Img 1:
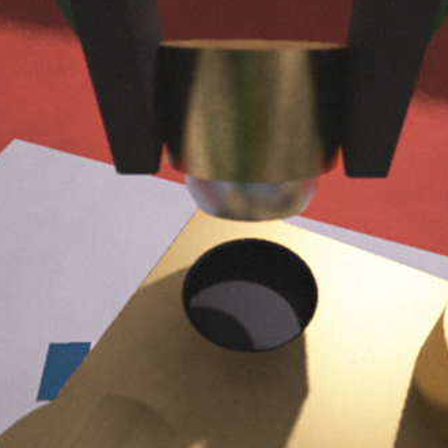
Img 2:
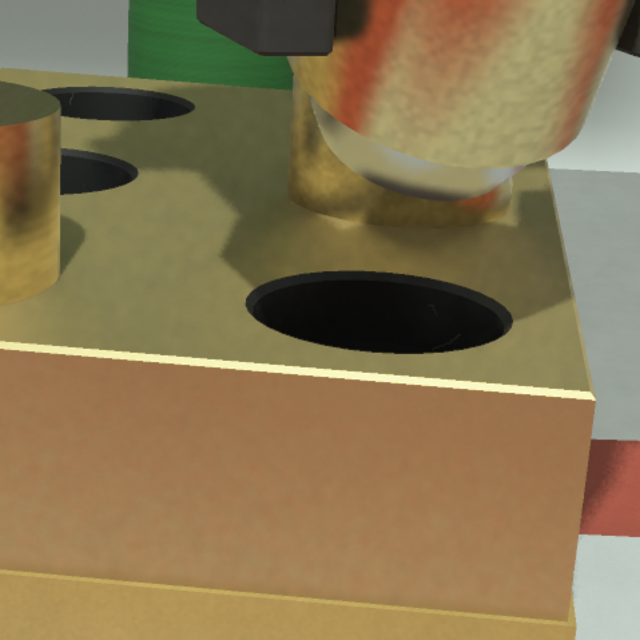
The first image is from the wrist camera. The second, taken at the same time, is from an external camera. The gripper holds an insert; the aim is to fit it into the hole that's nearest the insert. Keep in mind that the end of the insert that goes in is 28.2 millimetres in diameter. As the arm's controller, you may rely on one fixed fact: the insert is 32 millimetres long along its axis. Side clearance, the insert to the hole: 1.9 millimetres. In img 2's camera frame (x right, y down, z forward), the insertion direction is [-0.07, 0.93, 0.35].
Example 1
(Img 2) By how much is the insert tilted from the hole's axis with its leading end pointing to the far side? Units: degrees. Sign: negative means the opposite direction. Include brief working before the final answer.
If it were straight, the insert would be seen about 79° from end-on
It's seen about 55° from end-on
Its tail end leans 79 - 55 = 24° to the near side, so its leading end points to the far side
Final answer: +24
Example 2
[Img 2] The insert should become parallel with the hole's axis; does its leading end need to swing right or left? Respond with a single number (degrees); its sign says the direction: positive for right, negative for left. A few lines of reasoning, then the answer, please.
Leading end at [416, 133]
10 mm back along its center line: [438, 64]
If it were straight, that would be at [423, 48]
The difference has a component of 15.9 px right
At about 8.7 px/mm, that's 15.9 / 8.7 = 1.8 mm
Its tail end leans asin(1.8 / 10) = 10° that way, so its leading end points left
Final answer: +10
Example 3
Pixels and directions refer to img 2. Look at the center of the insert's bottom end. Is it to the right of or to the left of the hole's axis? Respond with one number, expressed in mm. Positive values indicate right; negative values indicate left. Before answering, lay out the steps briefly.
Leading end at [416, 133], hole at [379, 309]
Gap along the axis ≈ 24.0 mm
Pushed straight in, it lands at [401, 326]
Its miss has a component of 23.1 px right
Scale that way ≈ 7.99 px/mm
Offset = 23.1 / 7.99 = 2.9 mm
Final answer: +2.9
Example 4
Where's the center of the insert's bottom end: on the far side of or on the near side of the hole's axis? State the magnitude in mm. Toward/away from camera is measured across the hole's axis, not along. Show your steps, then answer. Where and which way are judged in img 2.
Img 2: leading end at [416, 133], hole at [379, 309]
Img 1: leading end at [251, 202], hole at [250, 290]
Let g be the gap along the axis, d the offset away from img 2's camera, and s the offset to the right in img 2
s ≈ 2.9 mm
In img 2 it looks 21.0 mm out along the axis: 0.95 g + 0.3 d = 21.0
In img 1 it looks 19.2 mm out along the axis: 0.56 g - 0.76 d + 0.34 s = 19.2
Solving: g = 24.1 mm, d = -6.2 mm
Final answer: 6.2 mm to the near side
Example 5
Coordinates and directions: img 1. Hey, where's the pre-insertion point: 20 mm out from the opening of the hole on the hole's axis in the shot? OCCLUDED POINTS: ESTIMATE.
[251, 238]
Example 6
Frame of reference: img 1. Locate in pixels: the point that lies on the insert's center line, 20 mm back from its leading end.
[252, 107]
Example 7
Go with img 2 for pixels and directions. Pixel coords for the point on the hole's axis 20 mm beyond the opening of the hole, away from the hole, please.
[391, 154]
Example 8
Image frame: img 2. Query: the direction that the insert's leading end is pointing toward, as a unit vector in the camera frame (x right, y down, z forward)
[-0.22, 0.67, 0.71]
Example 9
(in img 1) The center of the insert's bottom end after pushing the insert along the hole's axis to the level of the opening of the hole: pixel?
[250, 267]
